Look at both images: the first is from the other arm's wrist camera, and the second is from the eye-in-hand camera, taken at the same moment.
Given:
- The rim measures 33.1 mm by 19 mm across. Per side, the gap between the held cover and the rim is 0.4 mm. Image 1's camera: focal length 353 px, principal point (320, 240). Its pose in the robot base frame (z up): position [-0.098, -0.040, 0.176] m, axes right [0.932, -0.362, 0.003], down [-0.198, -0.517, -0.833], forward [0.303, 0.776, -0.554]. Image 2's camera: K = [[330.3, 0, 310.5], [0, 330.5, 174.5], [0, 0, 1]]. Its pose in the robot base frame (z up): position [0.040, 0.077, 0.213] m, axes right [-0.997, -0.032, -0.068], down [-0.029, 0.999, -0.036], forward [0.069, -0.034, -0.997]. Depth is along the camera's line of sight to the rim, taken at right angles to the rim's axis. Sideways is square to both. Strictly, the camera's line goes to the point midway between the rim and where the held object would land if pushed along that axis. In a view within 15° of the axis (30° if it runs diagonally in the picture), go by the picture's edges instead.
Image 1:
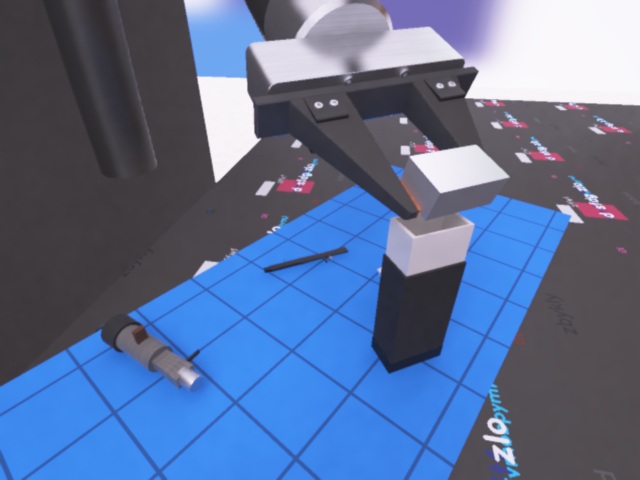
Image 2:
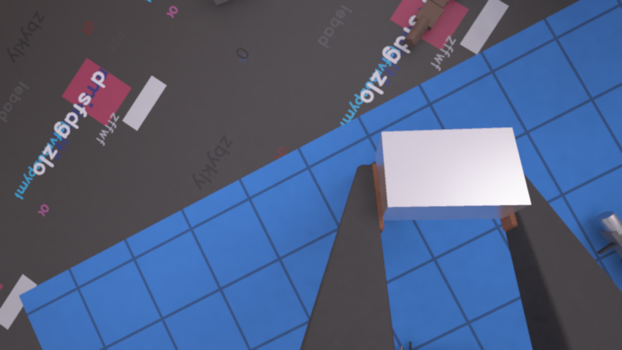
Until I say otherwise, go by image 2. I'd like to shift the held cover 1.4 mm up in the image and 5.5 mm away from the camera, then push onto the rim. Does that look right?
Not yet. Tilt the held cover's back end 19° down in the image, pivoting on its leading end. Twist it 3° clockwise, as seen from its back end. Then make that move, and push it straight on.
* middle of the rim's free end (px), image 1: (432, 221)
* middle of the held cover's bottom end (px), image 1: (444, 195)
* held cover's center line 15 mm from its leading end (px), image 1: (458, 169)
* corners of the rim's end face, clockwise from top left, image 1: (390, 217), (448, 206), (474, 224), (413, 238)
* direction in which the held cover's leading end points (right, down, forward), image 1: [-0.13, 0.63, 0.77]
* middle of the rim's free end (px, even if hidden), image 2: (440, 180)
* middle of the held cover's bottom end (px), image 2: (435, 185)
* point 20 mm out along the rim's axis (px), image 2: (462, 179)
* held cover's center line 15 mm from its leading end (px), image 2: (450, 167)
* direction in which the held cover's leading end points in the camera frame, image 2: [0.07, 0.35, 0.93]
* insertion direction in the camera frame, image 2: [0.07, 0.04, 1.00]
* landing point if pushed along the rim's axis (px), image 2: (425, 185)
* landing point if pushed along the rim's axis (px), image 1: (439, 217)
